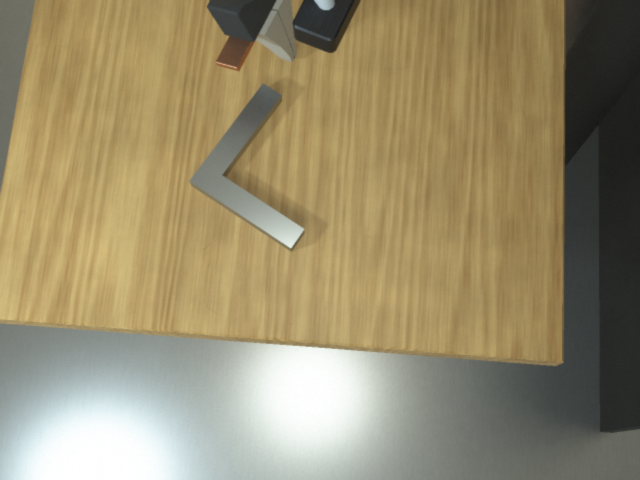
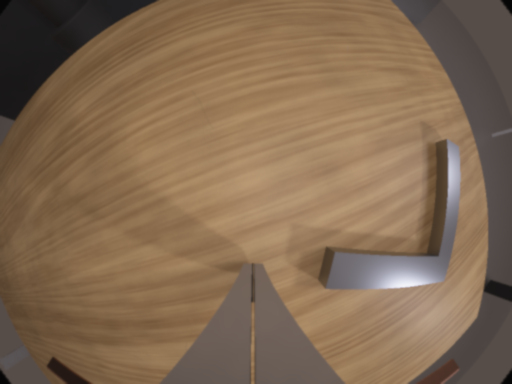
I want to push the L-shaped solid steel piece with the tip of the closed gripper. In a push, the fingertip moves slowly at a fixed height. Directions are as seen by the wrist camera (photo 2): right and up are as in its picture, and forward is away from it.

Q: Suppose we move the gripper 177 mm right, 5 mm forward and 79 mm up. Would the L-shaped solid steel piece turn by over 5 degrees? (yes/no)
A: yes
